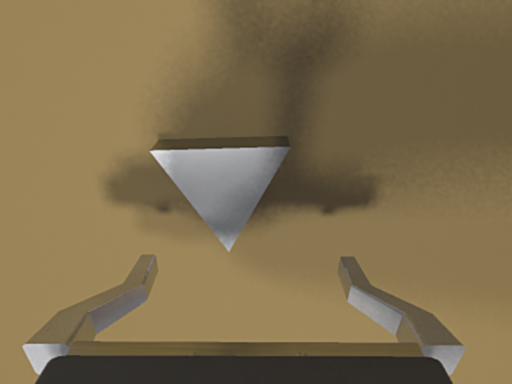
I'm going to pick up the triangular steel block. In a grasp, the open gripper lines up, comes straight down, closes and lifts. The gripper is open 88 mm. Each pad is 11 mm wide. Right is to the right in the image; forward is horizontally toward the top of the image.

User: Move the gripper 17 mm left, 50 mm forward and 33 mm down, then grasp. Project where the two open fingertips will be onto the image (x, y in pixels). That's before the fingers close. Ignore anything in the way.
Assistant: (125, 140) and (301, 143)

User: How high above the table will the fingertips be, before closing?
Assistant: 9 mm

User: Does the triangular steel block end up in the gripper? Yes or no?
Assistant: Yes
